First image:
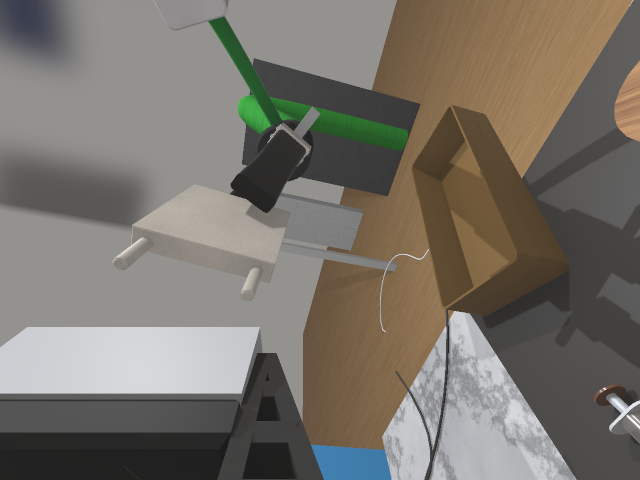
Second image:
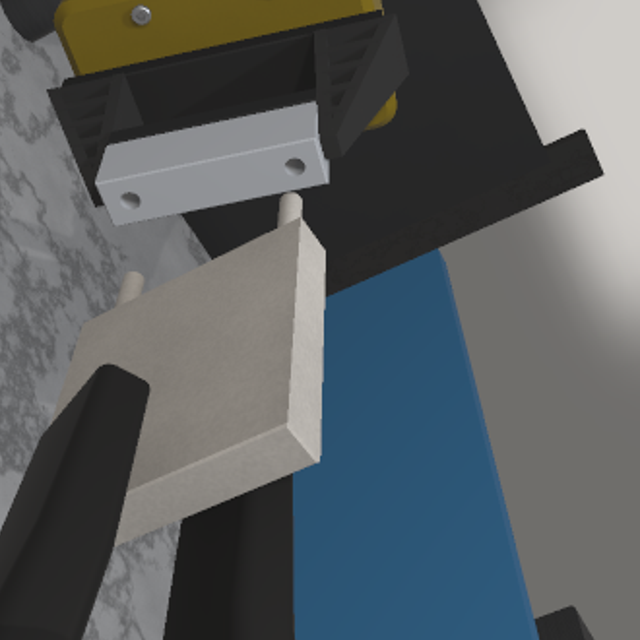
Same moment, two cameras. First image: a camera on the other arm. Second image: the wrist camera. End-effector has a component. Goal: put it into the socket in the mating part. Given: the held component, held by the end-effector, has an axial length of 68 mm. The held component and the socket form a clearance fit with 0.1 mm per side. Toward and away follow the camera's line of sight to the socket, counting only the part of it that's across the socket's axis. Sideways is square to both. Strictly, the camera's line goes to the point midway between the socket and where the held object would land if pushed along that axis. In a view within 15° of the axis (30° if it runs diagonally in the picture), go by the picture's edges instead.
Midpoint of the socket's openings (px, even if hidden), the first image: (151,347)
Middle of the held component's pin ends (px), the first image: (184,281)
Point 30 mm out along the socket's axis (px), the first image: (201,276)
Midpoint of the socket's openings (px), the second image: (211,184)
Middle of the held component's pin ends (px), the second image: (210,240)
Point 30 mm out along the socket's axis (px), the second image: (198,267)
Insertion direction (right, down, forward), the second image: [-0.02, -0.55, 0.84]
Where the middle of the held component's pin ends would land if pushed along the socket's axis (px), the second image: (220,174)
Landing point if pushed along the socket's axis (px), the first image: (137,340)
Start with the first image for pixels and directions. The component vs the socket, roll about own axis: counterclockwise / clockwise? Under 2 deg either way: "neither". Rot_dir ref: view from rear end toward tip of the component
Counterclockwise
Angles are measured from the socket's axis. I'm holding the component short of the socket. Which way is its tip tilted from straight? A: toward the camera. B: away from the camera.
B
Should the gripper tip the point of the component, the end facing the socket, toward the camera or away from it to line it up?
Toward the camera
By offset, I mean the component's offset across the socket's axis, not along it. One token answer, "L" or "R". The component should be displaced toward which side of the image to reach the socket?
R
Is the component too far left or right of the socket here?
left
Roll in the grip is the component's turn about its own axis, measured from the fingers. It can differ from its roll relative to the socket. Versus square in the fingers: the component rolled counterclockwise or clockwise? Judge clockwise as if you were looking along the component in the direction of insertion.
Clockwise
